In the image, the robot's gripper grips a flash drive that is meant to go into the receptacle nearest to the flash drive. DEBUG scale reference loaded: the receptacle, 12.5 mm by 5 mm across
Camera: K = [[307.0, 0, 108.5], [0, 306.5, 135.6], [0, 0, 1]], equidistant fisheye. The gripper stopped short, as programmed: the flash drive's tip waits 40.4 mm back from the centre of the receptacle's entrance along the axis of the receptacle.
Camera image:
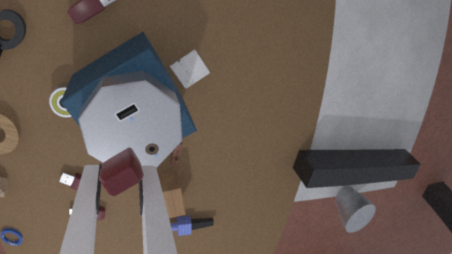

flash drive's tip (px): [120, 157]
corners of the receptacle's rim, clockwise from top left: [115, 114], [134, 103], [138, 110], [120, 120]
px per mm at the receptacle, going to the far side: 1.6
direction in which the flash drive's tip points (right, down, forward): [0.03, -0.18, 0.98]
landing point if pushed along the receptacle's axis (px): [120, 117]
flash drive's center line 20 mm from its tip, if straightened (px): [120, 184]
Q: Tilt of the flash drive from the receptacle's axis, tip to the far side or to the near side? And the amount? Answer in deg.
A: 20 deg to the far side
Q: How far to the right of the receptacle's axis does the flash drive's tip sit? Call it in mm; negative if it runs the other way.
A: -3.7
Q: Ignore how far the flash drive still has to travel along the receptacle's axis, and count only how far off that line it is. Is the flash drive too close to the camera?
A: No.
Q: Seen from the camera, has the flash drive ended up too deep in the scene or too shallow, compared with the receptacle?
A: Too deep
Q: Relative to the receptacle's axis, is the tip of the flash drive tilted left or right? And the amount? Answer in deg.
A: 1 deg left
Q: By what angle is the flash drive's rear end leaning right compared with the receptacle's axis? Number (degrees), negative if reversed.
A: 1
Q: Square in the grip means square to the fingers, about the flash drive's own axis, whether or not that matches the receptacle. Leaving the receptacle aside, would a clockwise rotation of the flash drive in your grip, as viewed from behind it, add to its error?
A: No
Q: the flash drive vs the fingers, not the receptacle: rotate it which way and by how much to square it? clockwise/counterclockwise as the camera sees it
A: clockwise, 32°
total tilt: 20 deg
